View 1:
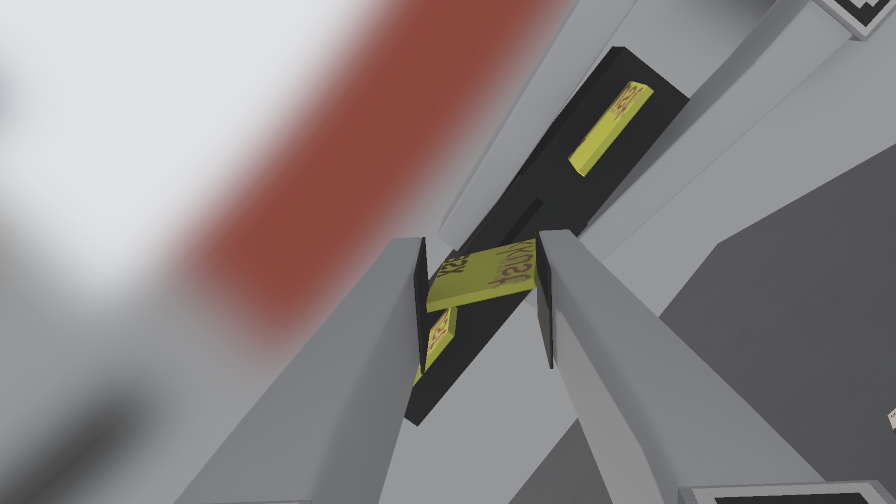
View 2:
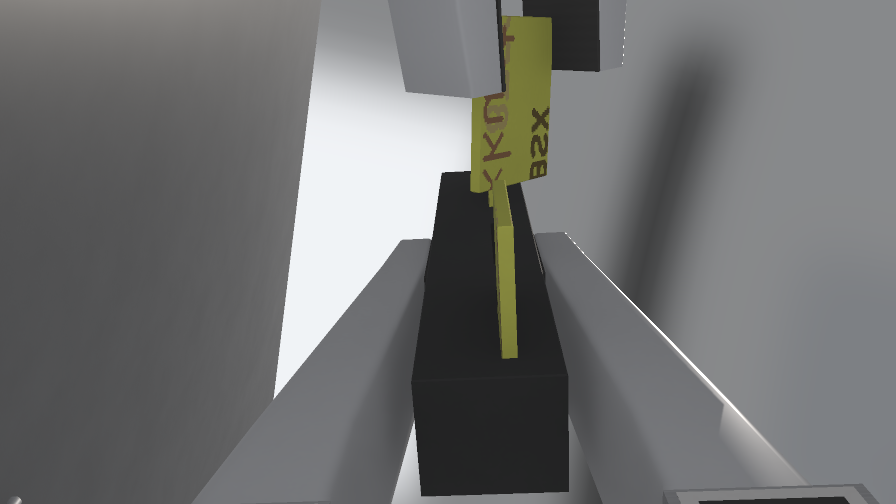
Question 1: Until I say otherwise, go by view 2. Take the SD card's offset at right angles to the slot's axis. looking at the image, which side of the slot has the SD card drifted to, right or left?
right
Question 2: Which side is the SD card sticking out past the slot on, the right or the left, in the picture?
right
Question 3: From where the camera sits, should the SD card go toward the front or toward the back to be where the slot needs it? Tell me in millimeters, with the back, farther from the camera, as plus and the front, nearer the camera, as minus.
-4.3 mm
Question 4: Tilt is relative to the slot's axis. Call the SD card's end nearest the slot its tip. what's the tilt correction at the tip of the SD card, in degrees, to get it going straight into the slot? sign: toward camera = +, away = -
-4°
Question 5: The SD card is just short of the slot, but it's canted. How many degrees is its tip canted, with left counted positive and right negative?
+4°
